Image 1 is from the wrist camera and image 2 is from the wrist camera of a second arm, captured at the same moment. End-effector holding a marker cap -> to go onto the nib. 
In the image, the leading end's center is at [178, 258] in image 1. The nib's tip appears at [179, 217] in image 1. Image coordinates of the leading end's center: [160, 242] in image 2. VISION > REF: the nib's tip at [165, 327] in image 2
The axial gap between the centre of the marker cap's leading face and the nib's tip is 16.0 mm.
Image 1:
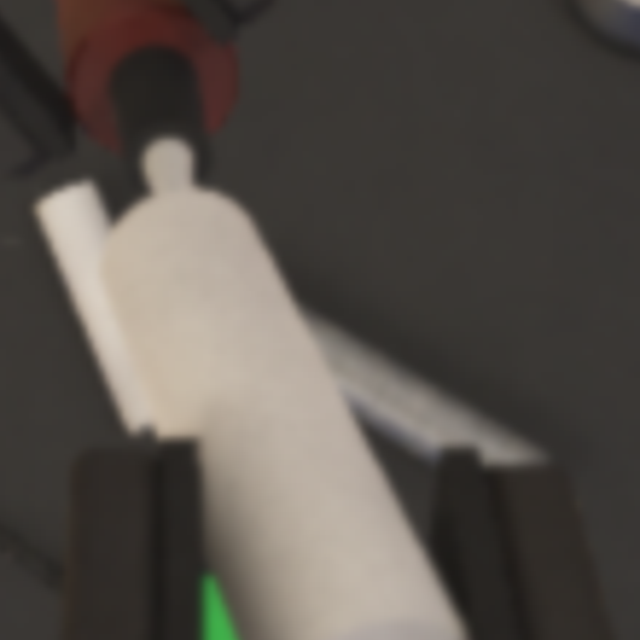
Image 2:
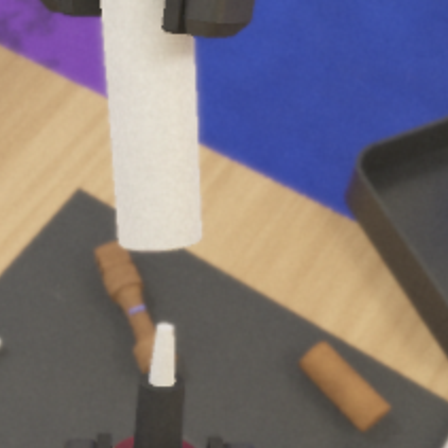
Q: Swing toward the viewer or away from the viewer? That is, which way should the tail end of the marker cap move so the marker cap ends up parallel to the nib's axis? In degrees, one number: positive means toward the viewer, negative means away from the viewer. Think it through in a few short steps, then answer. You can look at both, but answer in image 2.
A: If it were straight, the marker cap would be seen about 73° from end-on
It's seen about 77° from end-on
Its tail end leans 77 - 73 = 4° away from the viewer, so its leading end points toward the viewer
=> 4

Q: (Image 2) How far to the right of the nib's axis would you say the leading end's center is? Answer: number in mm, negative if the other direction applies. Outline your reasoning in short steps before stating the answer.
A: Leading end at [160, 242], nib at [165, 327]
Gap along the axis ≈ 16.0 mm
Pushed straight on, it lands at [154, 341]
Its miss has a component of 10.3 px to the left
Scale that way ≈ 6.36 px/mm
Offset = 10.3 / 6.36 = 1.6 mm
=> -1.6

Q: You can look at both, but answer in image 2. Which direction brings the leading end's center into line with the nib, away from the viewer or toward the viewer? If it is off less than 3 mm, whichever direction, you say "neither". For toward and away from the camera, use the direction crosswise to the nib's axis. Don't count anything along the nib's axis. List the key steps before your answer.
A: Image 2: leading end at [160, 242], nib at [165, 327]
Image 1: leading end at [178, 258], nib at [179, 217]
Let g be the gap along the axis, d the offset away from image 2's camera, and s the offset to the right in image 2
s ≈ -1.6 mm
In image 2 it looks 12.4 mm out along the axis: 0.92 g + 0.39 d = 12.4
In image 1 it looks 3.0 mm out along the axis: 0.51 g + 0.8 d + 0.31 s = 3.0
Solving: g = 15.9 mm, d = -5.8 mm
=> Away

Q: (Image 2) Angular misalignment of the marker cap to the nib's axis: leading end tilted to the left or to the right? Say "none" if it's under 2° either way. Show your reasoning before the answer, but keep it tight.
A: Leading end at [160, 242]
30 mm back along its center line: [147, 25]
If it were straight, that would be at [173, 24]
The difference has a component of 25.8 px to the left
At about 7.51 px/mm, that's 25.8 / 7.51 = 3.4 mm
Its tail end leans asin(3.4 / 30) = 7° that way, so its leading end points to the right
=> Right
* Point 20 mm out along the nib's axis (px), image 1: [204, 353]
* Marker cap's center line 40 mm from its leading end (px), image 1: [334, 608]
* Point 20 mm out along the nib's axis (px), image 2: [173, 205]
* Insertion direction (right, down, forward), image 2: [-0.02, 0.92, 0.38]
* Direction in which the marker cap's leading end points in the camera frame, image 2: [0.09, 0.95, 0.30]
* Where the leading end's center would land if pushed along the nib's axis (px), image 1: [159, 156]
